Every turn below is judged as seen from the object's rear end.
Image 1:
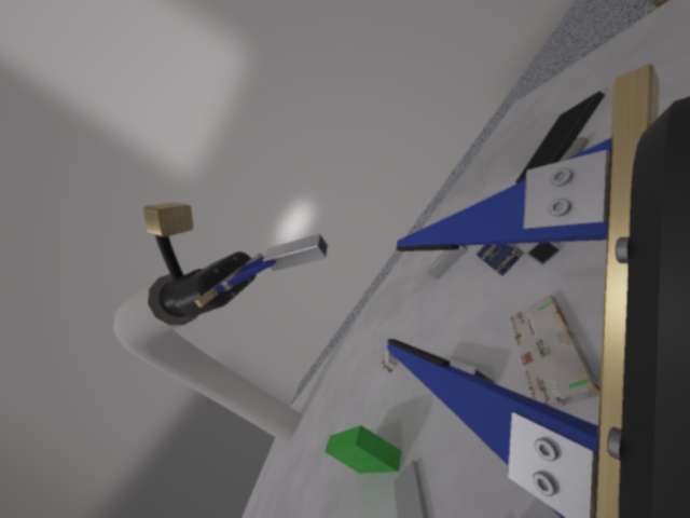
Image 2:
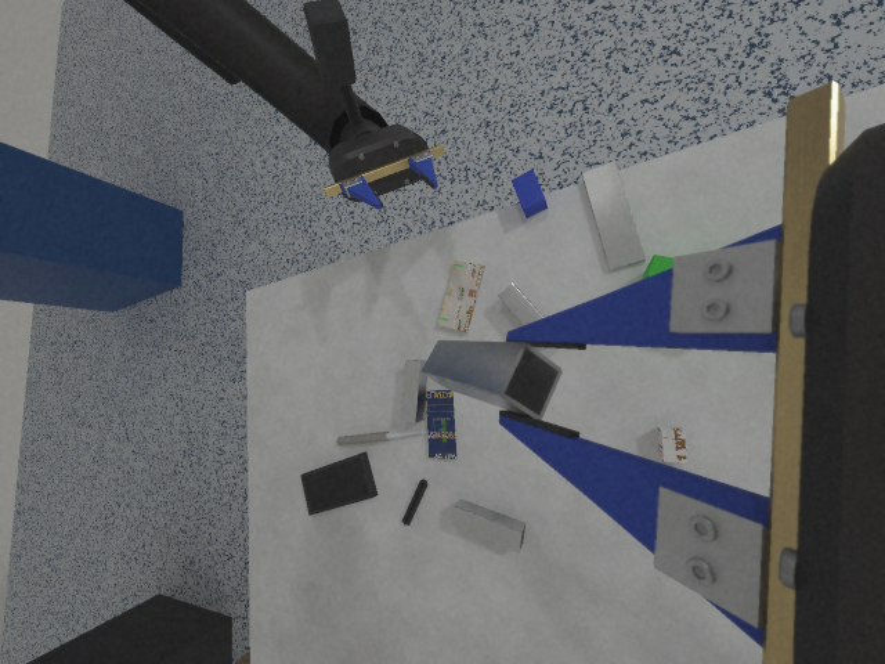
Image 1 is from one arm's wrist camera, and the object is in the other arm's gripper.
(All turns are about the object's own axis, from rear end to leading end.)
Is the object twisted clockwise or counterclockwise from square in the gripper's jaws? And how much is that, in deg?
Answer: 25 deg clockwise

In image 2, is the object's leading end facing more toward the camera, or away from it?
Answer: Away

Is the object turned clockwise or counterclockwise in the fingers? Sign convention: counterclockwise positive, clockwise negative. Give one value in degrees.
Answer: -25
